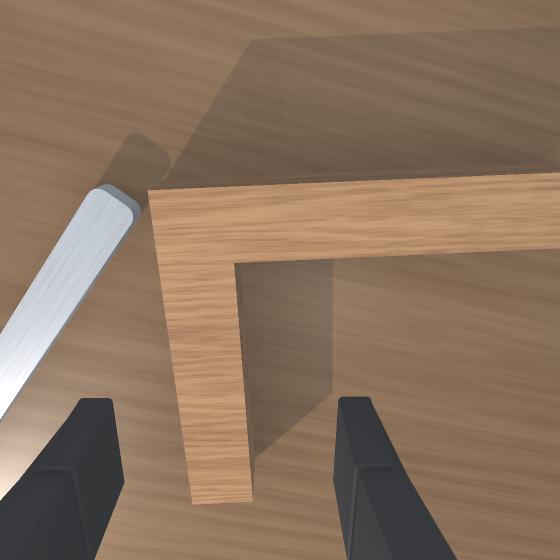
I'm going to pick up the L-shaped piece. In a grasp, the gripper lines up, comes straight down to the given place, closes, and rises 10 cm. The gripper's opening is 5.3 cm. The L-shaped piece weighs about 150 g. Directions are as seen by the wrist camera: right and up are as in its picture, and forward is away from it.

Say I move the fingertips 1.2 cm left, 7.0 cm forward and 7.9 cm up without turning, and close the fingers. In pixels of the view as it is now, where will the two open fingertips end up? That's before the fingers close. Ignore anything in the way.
(151, 182) and (283, 183)

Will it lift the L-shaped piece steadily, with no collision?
No.

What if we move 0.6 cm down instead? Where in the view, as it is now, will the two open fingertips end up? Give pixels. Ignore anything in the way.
(119, 466) and (335, 464)

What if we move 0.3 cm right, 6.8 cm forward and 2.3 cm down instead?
(188, 438) and (321, 437)

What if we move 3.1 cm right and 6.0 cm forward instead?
(259, 384) and (398, 383)

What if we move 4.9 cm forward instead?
(169, 391) and (318, 391)

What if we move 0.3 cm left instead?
(107, 442) and (322, 440)

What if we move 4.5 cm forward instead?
(166, 395) and (319, 394)
